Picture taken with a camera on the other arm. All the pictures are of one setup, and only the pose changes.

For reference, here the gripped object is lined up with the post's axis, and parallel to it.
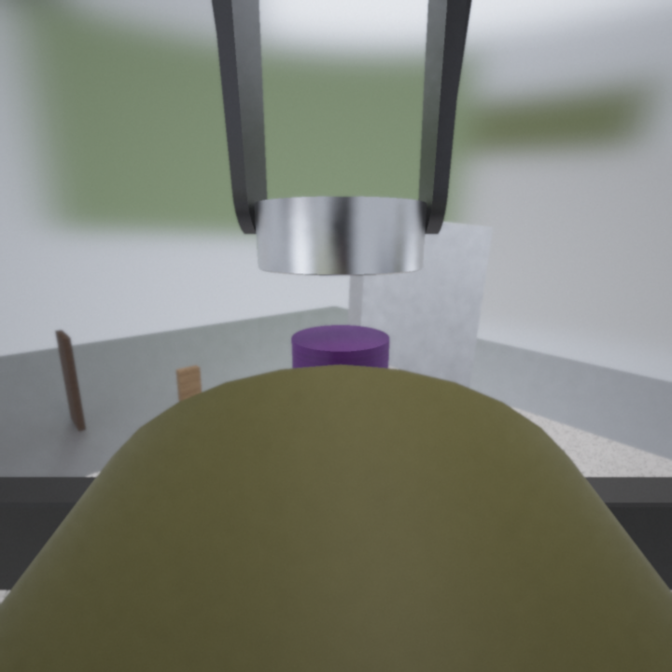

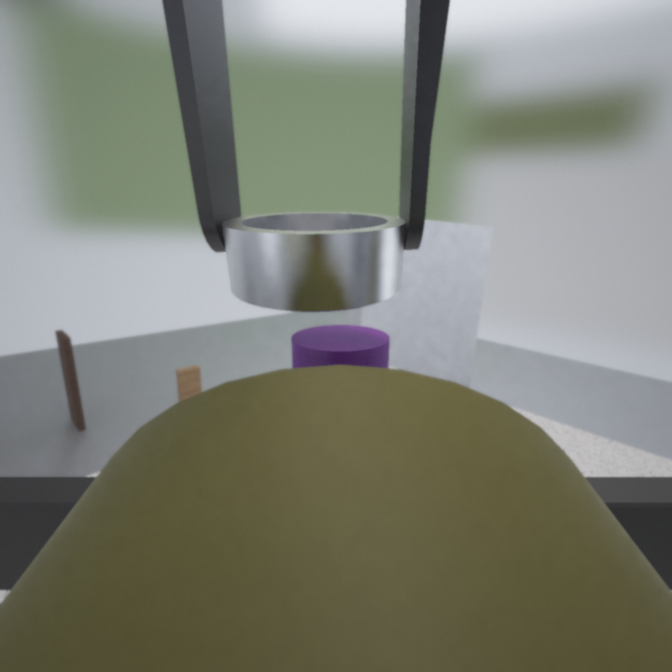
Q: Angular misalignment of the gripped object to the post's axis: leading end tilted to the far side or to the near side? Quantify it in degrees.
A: Far side, 9°
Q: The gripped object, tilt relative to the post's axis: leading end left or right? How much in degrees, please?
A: 0°
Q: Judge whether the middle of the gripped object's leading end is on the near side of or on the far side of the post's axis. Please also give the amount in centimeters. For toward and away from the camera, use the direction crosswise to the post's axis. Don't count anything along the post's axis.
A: Near side, 0.4 cm
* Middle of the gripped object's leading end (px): [317, 283]
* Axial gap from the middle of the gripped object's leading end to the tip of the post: 1.4 cm
